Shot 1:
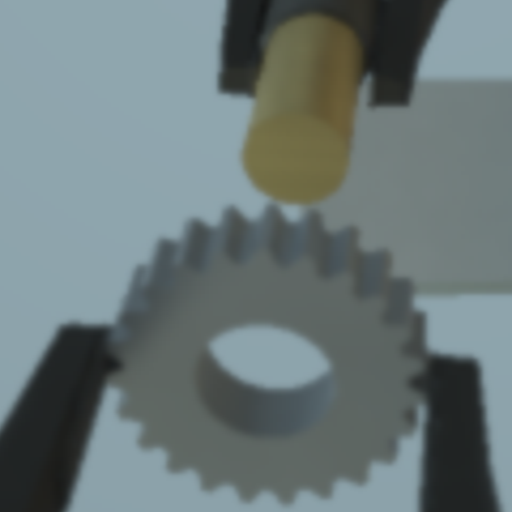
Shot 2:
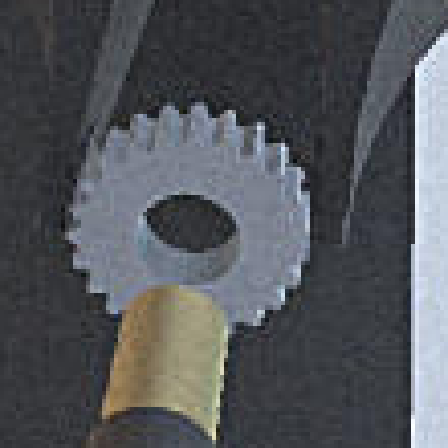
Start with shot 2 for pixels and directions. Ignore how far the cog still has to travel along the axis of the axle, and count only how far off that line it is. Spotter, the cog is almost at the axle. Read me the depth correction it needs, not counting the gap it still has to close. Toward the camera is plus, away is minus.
+3.7 mm
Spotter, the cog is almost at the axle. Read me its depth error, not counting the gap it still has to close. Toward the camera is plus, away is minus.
-3.7 mm
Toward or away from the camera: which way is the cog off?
Away from the camera
